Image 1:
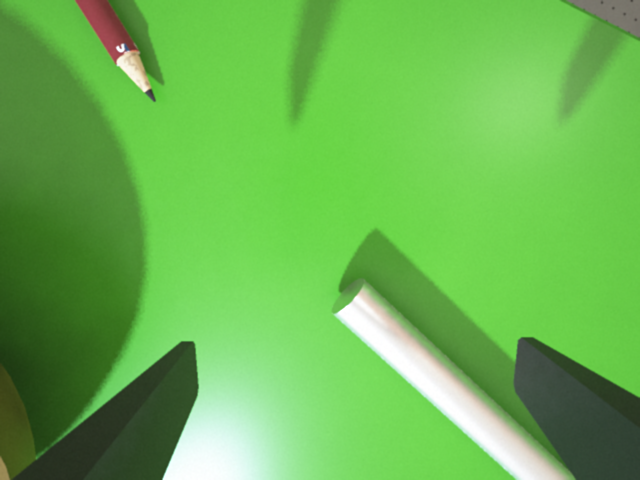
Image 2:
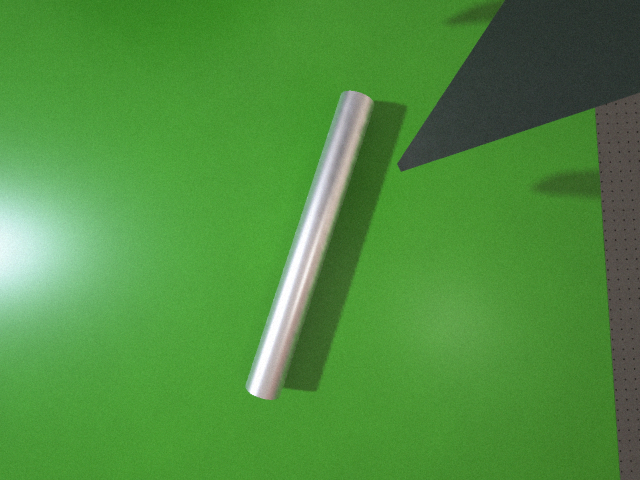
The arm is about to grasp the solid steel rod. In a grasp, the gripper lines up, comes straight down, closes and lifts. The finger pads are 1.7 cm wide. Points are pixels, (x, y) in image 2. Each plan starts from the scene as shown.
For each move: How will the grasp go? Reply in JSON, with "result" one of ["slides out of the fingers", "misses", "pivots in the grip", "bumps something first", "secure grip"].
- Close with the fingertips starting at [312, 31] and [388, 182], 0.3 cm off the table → {"result": "slides out of the fingers"}
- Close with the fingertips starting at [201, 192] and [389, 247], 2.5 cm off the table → {"result": "misses"}
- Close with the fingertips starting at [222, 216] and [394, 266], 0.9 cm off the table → {"result": "secure grip"}
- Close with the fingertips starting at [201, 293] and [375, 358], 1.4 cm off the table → {"result": "slides out of the fingers"}
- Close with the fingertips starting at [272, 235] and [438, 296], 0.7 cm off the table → {"result": "secure grip"}
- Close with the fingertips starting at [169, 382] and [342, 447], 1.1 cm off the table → {"result": "misses"}
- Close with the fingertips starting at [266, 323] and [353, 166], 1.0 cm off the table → {"result": "bumps something first"}
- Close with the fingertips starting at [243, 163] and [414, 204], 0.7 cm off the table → {"result": "secure grip"}
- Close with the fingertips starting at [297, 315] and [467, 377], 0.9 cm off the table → {"result": "bumps something first"}
